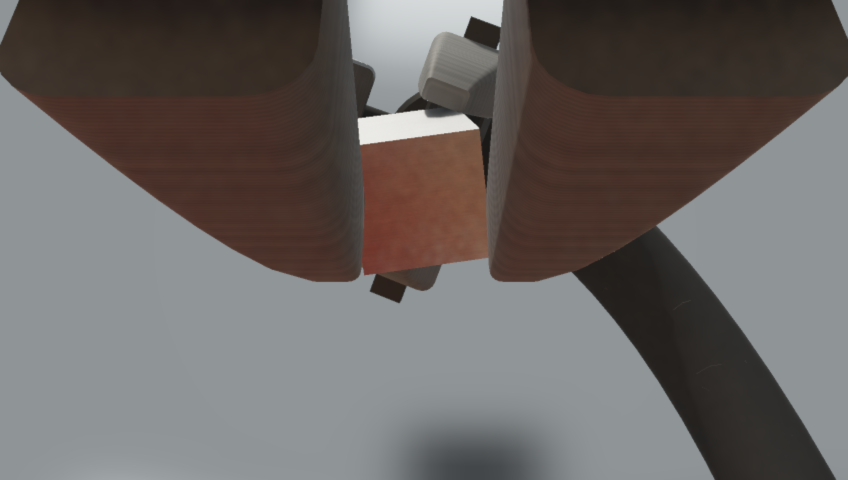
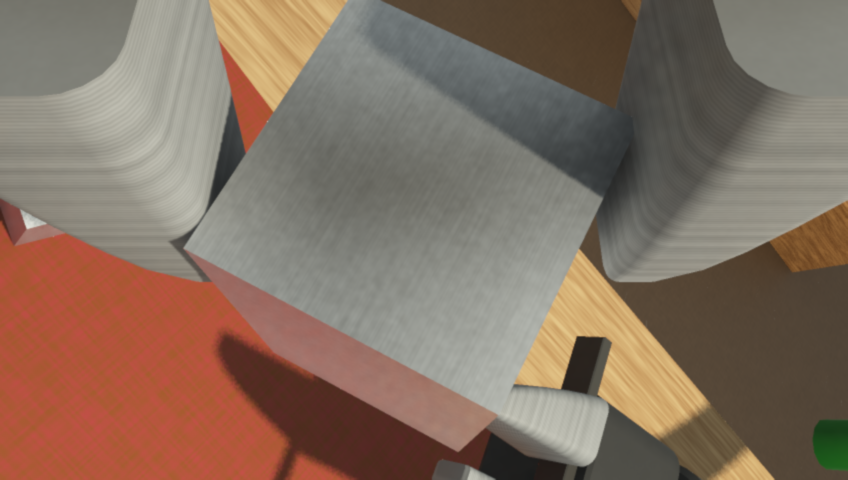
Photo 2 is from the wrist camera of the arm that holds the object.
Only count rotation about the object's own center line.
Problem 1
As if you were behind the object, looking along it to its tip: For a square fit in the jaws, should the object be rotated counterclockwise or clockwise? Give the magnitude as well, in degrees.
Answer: 27.6° counterclockwise
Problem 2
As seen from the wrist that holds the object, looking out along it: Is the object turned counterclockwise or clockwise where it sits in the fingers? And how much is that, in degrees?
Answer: 27.6° clockwise
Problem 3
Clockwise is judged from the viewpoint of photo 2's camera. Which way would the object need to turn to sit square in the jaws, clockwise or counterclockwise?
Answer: counterclockwise
